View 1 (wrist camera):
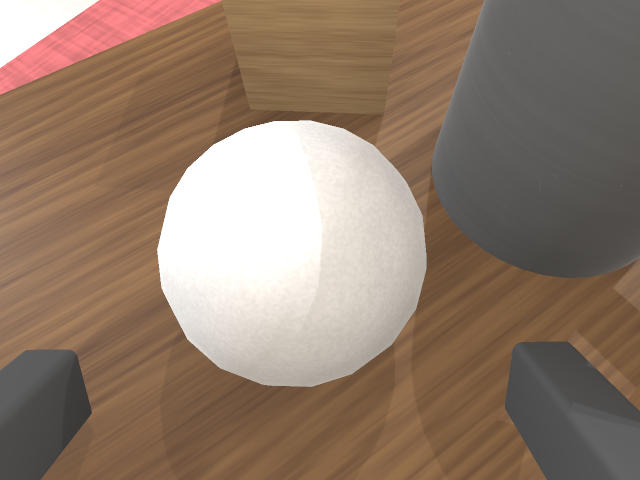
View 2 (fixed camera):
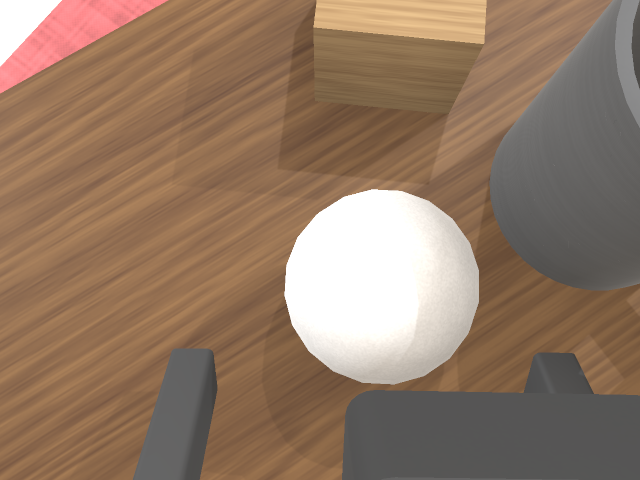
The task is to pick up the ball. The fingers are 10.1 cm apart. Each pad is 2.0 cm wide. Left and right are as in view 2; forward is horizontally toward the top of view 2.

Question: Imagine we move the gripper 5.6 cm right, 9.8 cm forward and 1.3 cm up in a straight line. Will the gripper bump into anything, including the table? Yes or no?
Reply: Yes
